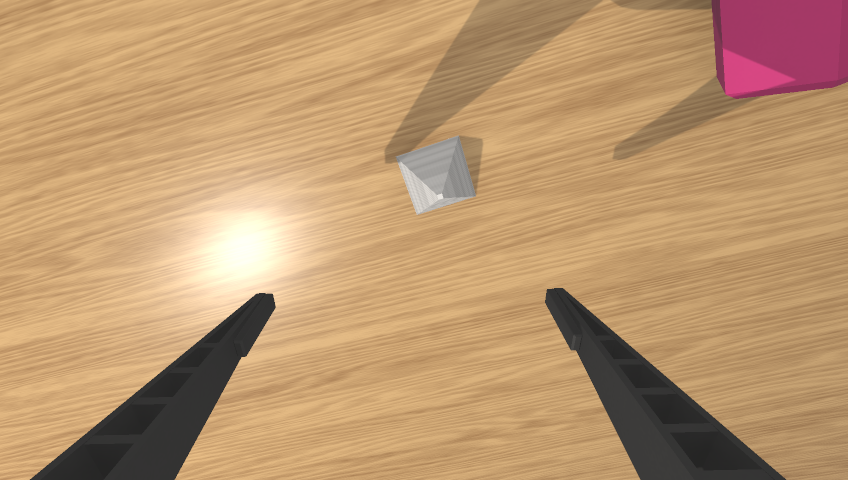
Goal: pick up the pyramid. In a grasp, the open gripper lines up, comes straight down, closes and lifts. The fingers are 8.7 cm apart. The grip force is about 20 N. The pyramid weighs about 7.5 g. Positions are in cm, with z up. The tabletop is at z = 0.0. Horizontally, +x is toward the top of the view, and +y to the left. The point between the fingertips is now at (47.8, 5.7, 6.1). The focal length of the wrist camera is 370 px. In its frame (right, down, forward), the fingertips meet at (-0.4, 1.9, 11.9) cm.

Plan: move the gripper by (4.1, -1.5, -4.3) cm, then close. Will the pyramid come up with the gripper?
No

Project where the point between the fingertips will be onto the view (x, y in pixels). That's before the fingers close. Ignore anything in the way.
(450, 142)

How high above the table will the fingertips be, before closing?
1.8 cm
